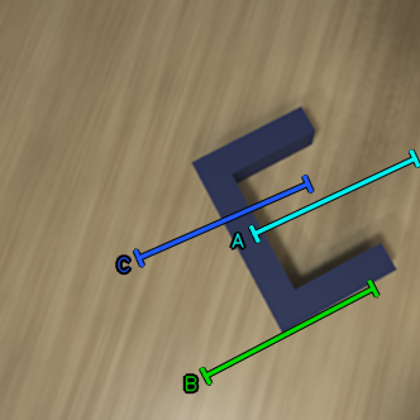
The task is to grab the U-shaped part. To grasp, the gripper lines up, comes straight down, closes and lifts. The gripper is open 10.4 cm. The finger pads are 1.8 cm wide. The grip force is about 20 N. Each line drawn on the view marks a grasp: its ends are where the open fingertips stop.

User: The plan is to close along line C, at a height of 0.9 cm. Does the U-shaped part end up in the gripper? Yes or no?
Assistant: Yes
